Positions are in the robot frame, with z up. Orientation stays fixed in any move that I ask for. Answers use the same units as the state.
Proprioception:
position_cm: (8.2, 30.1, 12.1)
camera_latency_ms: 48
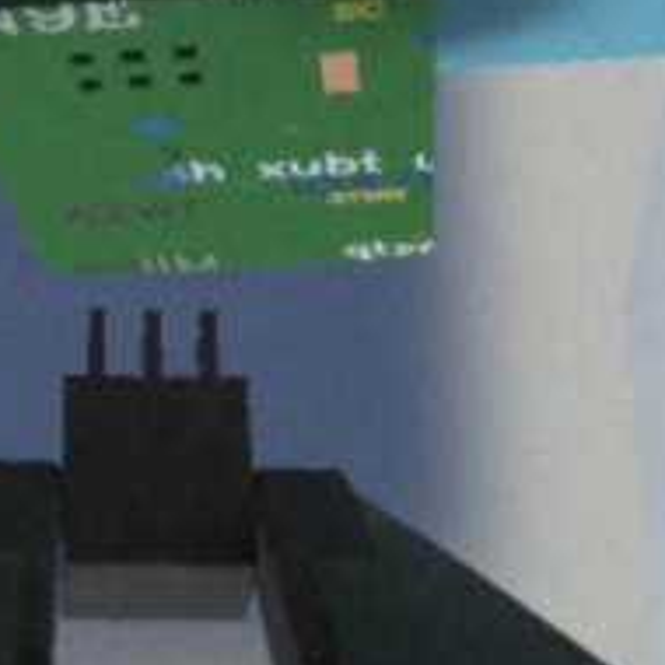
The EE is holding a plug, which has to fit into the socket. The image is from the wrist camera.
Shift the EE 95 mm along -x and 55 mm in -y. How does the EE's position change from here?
(-9.5, -5.5, 0.0)
